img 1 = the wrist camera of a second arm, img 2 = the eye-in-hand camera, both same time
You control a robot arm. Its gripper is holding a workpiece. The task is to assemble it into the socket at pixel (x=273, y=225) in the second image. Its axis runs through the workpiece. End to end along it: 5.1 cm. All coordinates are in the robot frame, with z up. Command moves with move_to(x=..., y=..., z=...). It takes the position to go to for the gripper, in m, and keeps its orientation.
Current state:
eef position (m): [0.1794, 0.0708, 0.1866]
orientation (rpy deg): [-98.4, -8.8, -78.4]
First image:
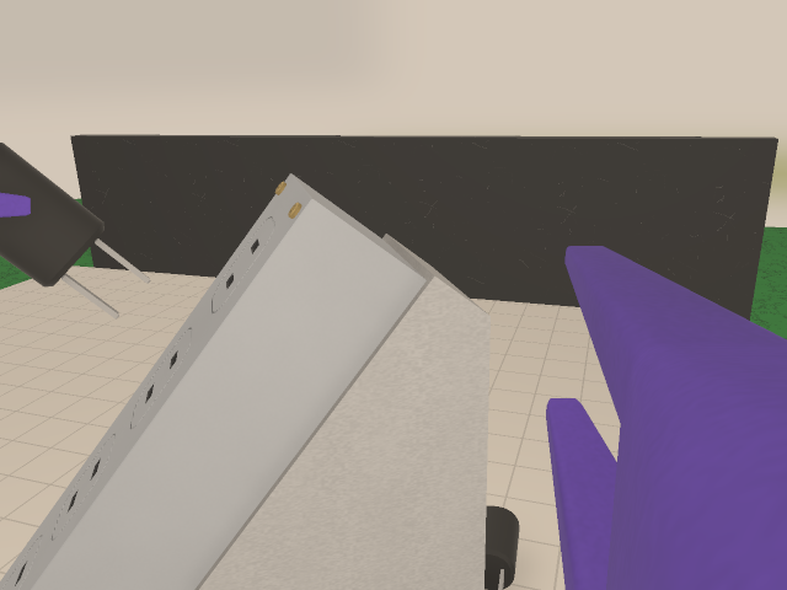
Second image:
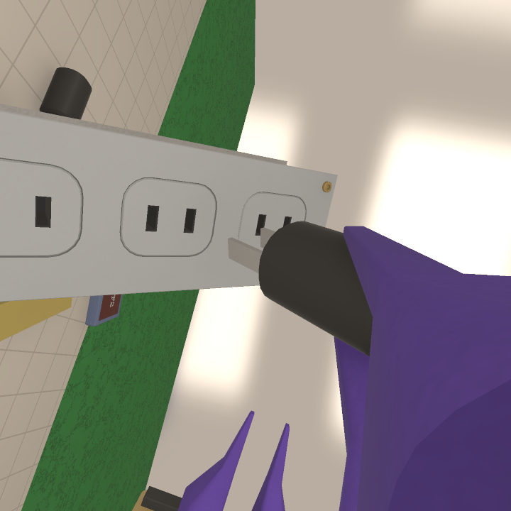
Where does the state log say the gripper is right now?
[0.1794, 0.0708, 0.1866]
